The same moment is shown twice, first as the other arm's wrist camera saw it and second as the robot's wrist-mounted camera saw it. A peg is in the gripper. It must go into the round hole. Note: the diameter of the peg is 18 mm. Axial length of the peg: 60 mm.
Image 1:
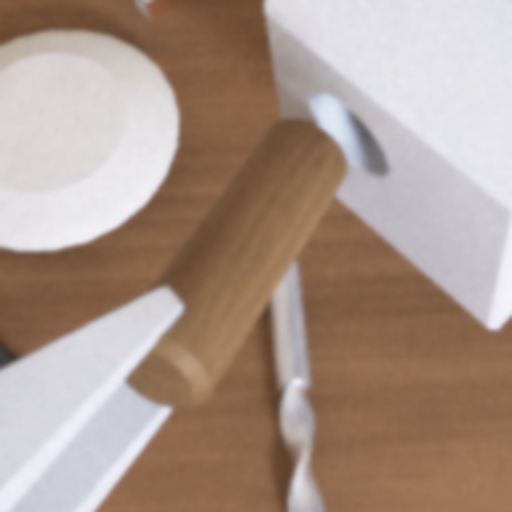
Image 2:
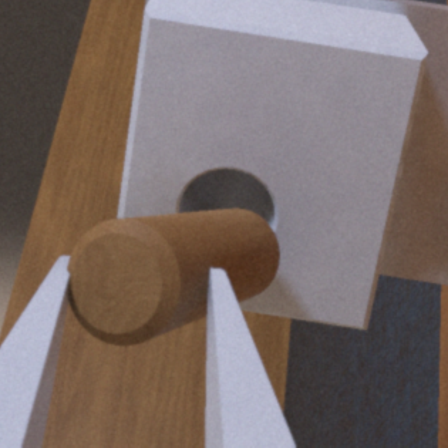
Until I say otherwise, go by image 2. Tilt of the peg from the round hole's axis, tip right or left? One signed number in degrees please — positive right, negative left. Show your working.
Tip at (239, 253)
50 mm back along its center line: (144, 276)
If it were straight, that would be at (231, 410)
The difference has a component of 96.1 px left
At about 6.59 px/mm, that's 96.1 / 6.59 = 14.6 mm
Its rear end leans asin(14.6 / 50) = 17° that way, so its tip points right
Answer: 17
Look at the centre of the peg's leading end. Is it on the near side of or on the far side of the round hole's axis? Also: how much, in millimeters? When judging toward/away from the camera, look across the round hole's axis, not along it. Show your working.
Image 2: tip at (239, 253), round hole at (226, 214)
Image 1: tip at (309, 149), round hole at (348, 136)
Let g be the gap along the axis, d the offset away from image 2's camera, and s the offset to the right in image 2
s ≈ 3.1 mm
In image 2 it looks 7.4 mm out along the axis: 0.43 g + 0.9 d - 0.02 s = 7.4
In image 1 it looks 7.4 mm out along the axis: 0.94 g + 0.16 d + 0.3 s = 7.4
Solving: g = 6.0 mm, d = 5.4 mm
Answer: Far side, 5.4 mm
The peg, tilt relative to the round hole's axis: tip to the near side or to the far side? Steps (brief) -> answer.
Tip at (239, 253)
50 mm back along its center line: (144, 276)
If it were straight, that would be at (231, 410)
The difference has a component of 105.7 px to the near side
At about 5.77 px/mm, that's 105.7 / 5.77 = 18.3 mm
Its rear end leans asin(18.3 / 50) = 21° that way, so its tip points to the far side
Answer: Far side
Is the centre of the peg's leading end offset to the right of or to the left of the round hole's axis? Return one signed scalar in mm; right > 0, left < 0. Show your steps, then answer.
Tip at (239, 253), round hole at (226, 214)
Gap along the axis ≈ 5.9 mm
Pushed straight in, it lands at (240, 239)
Its miss has a component of 15.1 px right
Scale that way ≈ 4.83 px/mm
Offset = 15.1 / 4.83 = 3.1 mm
Answer: 3.1
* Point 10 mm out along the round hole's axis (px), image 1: (312, 169)
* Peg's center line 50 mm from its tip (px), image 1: (186, 331)
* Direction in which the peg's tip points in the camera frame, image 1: [0.37, -0.59, 0.72]
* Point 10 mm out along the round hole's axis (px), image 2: (224, 237)
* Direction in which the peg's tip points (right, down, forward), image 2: [0.32, 0.13, 0.94]
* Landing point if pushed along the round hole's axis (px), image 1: (331, 130)
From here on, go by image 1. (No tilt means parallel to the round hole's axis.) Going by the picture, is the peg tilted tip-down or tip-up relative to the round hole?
tip-up
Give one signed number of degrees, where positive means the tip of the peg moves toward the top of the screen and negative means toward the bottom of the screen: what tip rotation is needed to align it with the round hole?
-10
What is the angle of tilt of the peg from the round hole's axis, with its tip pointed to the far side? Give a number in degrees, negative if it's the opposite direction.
26
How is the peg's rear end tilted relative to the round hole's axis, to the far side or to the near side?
Near side
